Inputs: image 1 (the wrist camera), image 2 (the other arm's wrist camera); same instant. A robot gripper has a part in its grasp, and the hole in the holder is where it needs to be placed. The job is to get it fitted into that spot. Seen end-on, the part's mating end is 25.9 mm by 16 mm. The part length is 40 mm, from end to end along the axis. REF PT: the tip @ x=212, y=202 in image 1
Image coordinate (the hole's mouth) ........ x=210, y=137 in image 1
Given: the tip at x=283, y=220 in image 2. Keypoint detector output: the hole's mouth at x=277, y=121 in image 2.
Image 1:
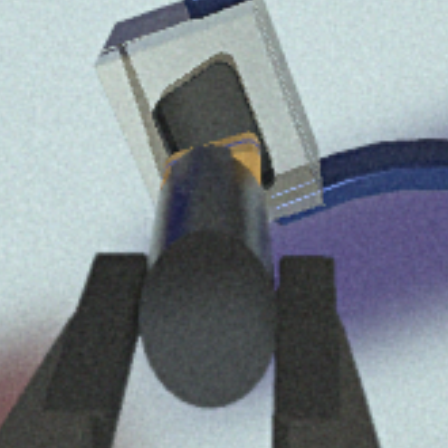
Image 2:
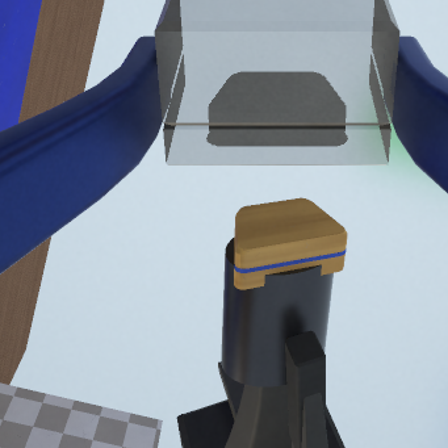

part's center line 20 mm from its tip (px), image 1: x=211, y=254
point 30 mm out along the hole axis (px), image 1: x=200, y=210
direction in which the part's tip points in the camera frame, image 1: [-0.01, -0.26, 0.97]
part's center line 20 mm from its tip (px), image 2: x=278, y=291
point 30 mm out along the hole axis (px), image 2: x=277, y=233
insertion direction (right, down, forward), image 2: [0.00, -0.88, -0.47]
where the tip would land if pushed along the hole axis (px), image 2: x=284, y=125
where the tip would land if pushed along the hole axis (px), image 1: x=220, y=142
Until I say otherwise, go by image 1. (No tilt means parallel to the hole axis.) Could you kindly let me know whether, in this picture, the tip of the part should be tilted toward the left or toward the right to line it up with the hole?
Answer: The tip should be tilted toward the right.
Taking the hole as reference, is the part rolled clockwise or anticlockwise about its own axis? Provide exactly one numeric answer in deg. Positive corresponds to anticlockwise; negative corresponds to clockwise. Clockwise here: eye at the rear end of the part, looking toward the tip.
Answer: -19.0
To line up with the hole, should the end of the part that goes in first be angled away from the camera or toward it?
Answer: toward
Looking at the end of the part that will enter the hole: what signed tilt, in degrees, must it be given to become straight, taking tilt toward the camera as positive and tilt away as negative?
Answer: 4.8°
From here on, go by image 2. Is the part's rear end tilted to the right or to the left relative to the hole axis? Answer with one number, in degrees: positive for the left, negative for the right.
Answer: +3.3
